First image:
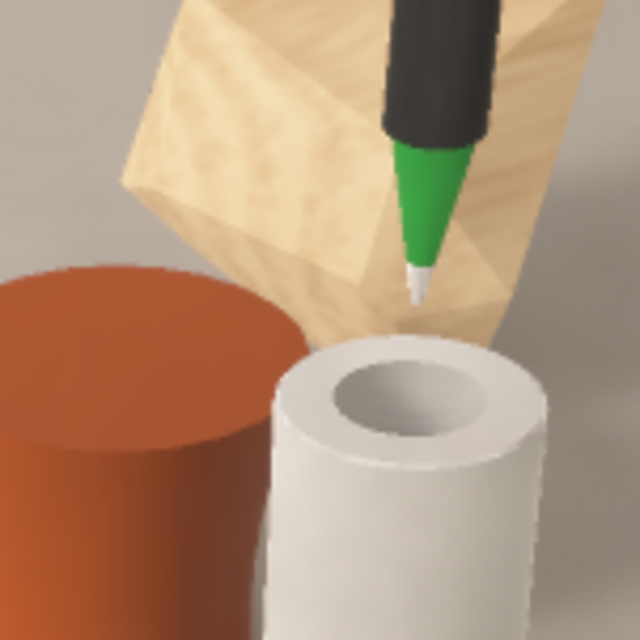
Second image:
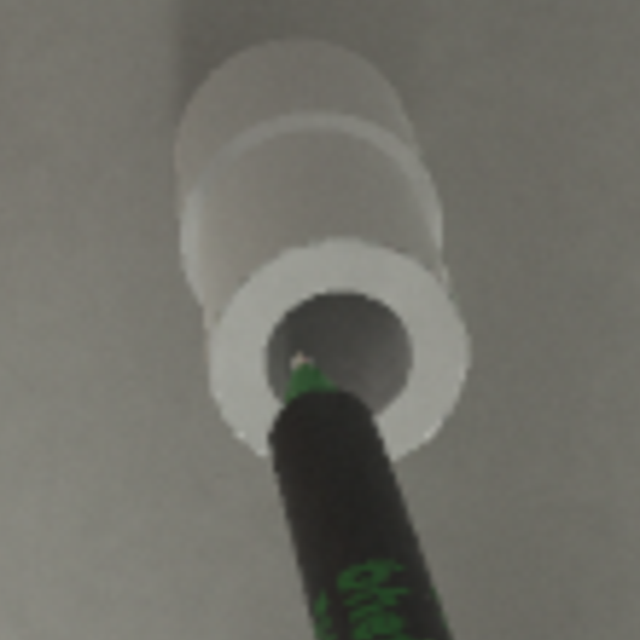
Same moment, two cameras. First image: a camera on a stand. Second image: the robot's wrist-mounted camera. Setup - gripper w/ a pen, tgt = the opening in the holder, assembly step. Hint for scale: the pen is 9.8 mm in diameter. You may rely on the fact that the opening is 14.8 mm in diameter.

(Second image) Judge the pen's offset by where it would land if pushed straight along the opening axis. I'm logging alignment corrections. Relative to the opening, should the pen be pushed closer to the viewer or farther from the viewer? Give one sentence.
It should be pushed farther from the viewer.
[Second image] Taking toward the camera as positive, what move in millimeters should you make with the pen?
-4 mm
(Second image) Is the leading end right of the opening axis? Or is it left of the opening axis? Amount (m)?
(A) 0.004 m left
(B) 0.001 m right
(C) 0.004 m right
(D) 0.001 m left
A
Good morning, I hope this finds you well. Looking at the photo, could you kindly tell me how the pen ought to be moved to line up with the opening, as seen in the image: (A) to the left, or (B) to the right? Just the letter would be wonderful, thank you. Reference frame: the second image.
B
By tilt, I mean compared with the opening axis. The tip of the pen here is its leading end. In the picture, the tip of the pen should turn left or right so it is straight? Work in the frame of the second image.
right
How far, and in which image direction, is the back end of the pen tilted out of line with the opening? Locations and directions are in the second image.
2° to the right
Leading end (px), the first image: (417, 302)
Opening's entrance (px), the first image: (410, 397)
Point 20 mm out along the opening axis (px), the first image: (424, 209)
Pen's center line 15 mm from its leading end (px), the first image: (431, 162)
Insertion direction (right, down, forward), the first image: [0.05, 0.81, 0.58]
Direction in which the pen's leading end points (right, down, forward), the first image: [0.03, 0.79, 0.62]
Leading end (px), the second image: (299, 359)
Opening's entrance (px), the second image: (338, 360)
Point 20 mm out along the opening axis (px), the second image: (356, 441)
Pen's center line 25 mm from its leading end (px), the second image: (332, 467)
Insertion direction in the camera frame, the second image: [0.03, -0.45, 0.89]
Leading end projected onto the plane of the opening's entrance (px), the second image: (294, 331)
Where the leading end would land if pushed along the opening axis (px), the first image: (412, 370)
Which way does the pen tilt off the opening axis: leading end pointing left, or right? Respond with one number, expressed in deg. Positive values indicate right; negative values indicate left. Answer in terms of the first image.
-1
